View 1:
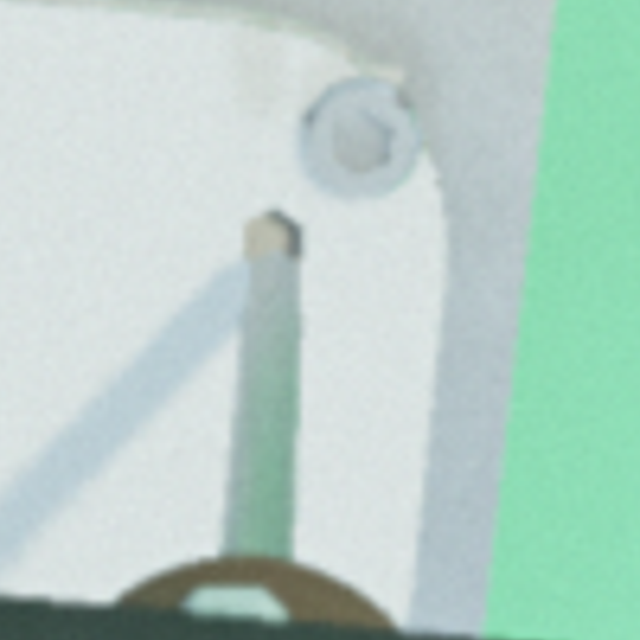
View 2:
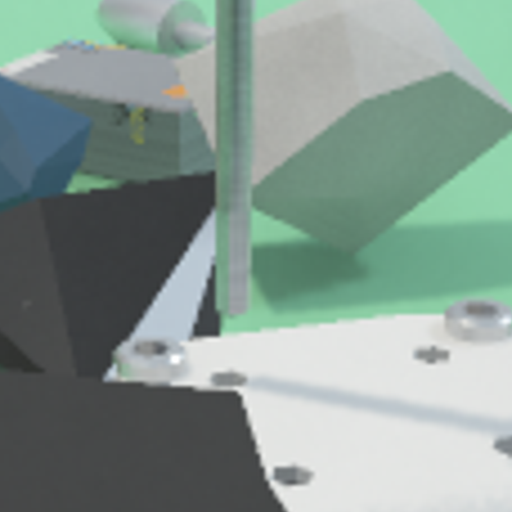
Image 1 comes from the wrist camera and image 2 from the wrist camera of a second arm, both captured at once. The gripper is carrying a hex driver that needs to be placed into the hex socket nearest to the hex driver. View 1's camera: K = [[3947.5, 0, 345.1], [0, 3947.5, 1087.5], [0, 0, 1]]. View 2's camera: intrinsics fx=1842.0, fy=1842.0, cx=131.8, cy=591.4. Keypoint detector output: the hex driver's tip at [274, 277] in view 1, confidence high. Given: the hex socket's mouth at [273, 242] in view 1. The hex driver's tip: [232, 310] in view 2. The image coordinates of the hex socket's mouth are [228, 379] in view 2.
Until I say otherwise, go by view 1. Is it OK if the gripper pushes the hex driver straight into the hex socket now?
Yes. It's lined up and straight, so push it straight in.
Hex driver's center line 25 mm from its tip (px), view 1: [267, 390]
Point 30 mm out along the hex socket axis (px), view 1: [264, 370]
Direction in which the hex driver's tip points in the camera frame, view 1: [0.00, -0.41, 0.91]
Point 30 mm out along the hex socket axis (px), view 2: [230, 63]
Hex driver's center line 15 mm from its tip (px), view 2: [234, 153]
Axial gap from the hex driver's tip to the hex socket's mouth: 6.9 mm
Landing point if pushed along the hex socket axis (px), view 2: [232, 378]
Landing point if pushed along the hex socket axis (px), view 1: [276, 250]
